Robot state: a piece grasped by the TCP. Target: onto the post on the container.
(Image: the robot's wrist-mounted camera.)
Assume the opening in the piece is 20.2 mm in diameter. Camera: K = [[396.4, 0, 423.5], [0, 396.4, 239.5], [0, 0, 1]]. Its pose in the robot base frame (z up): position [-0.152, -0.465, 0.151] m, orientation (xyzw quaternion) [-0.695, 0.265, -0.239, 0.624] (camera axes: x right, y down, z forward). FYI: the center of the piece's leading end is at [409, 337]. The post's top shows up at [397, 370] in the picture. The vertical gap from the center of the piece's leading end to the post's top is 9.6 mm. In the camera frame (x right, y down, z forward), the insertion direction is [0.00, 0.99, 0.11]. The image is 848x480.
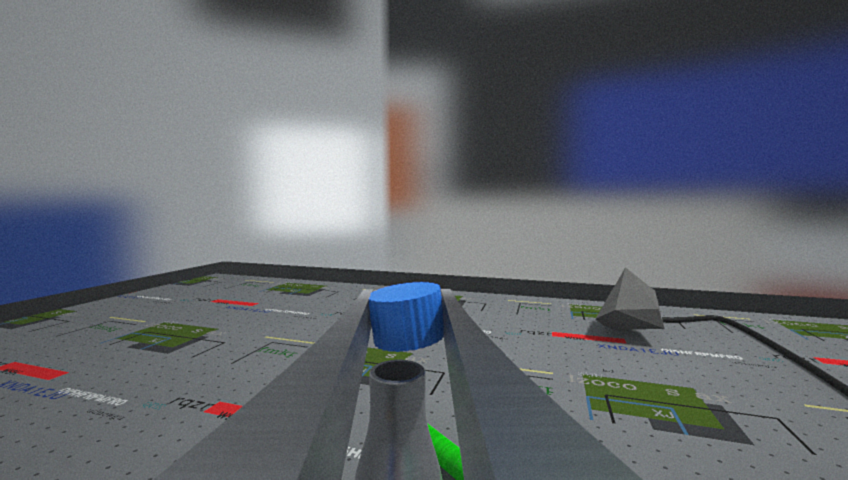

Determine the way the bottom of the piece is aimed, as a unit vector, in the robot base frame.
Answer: [0.10, -0.08, -0.99]
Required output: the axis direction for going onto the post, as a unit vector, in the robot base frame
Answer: [0.00, 0.00, -1.00]
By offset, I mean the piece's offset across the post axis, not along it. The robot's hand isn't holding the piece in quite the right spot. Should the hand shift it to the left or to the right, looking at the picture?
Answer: It should shift it to the left.
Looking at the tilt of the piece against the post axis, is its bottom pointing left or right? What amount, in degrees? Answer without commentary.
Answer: 7° right
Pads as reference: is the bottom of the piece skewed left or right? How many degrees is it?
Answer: 7° right
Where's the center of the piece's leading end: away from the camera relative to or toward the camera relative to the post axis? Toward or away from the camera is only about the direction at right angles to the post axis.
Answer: away
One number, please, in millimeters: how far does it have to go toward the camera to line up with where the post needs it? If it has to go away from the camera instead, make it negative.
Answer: +5 mm
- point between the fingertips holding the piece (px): [407, 299]
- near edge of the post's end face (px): [397, 383]
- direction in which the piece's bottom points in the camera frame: [0.12, 0.99, 0.11]
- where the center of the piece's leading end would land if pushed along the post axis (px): [410, 364]
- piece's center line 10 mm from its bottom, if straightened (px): [409, 308]
